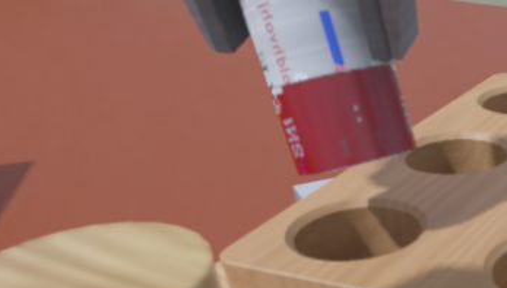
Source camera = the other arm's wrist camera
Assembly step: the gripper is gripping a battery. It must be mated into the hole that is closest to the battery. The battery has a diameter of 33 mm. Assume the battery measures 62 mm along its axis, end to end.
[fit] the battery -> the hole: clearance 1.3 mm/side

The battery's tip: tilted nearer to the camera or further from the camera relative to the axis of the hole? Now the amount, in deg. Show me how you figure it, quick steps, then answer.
If it were straight, the battery would be seen about 69° from end-on
It's seen about 88° from end-on
Its back end leans 88 - 69 = 19° further from the camera, so its tip points nearer to the camera
Answer: 19° nearer

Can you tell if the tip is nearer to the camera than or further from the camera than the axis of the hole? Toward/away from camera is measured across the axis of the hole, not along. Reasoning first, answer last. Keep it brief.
Tip at (359, 162), hole at (357, 227)
Gap along the axis ≈ 17.3 mm
Pushed straight in, it lands at (369, 219)
Its miss has a component of 6.3 px further from the camera
Scale that way ≈ 1.52 px/mm
Offset = 6.3 / 1.52 = 4.1 mm
Answer: Further

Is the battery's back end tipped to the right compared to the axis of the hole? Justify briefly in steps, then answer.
Tip at (359, 162)
30 mm back along its center line: (324, 48)
If it were straight, that would be at (338, 49)
The difference has a component of 14.1 px to the left
At about 4.02 px/mm, that's 14.1 / 4.02 = 3.5 mm
Its back end leans asin(3.5 / 30) = 7° that way, so its tip points to the right
Answer: No

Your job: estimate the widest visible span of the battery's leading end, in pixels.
122

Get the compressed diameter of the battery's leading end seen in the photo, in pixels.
5

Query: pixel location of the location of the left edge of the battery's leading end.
(298, 176)

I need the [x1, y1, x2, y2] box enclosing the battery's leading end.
[298, 148, 417, 176]

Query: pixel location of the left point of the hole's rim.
(291, 236)

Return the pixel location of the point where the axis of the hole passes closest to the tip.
(346, 169)
